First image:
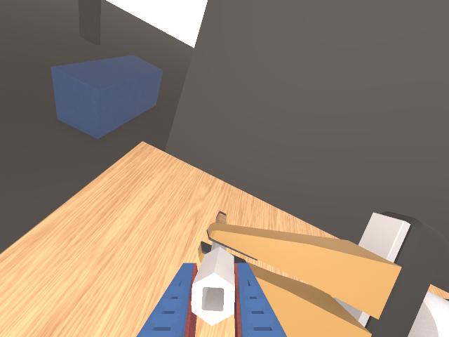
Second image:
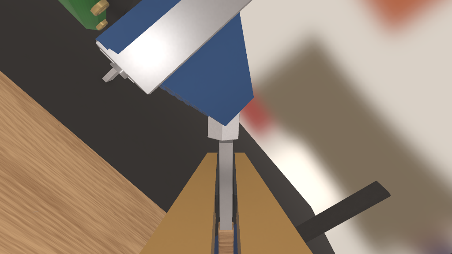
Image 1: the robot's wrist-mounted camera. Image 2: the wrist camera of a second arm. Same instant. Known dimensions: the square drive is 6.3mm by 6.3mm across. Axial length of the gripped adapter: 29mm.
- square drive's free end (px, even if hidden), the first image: x=217, y=258
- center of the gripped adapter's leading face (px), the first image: x=219, y=263
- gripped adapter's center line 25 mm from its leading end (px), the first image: x=214, y=291
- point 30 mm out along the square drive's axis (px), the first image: x=214, y=296
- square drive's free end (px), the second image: x=226, y=140
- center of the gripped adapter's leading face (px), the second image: x=223, y=136
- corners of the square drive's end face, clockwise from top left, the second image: x=219, y=138, x=232, y=138, x=233, y=142, x=218, y=142
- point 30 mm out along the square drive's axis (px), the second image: x=226, y=74
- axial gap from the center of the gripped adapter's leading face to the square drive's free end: 2 mm
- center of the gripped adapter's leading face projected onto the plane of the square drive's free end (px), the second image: x=223, y=141
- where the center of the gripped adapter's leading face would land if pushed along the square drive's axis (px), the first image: x=219, y=261

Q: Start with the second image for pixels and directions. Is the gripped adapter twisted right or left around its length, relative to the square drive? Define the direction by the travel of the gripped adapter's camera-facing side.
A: right

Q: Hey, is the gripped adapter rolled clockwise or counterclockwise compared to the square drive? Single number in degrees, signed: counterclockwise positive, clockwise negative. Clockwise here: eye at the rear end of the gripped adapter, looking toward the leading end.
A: 25

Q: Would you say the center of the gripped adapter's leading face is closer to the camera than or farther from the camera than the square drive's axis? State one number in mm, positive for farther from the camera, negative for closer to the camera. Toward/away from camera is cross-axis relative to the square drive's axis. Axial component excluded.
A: -1

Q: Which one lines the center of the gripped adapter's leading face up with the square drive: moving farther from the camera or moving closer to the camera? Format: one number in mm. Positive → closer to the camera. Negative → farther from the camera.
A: -1

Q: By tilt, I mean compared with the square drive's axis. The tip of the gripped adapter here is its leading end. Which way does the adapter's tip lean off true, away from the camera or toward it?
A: Toward

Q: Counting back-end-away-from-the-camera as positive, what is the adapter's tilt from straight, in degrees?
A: 3 degrees

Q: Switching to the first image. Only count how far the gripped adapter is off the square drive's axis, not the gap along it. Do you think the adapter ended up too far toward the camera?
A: No

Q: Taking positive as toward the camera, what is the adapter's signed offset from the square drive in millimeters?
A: -1 mm
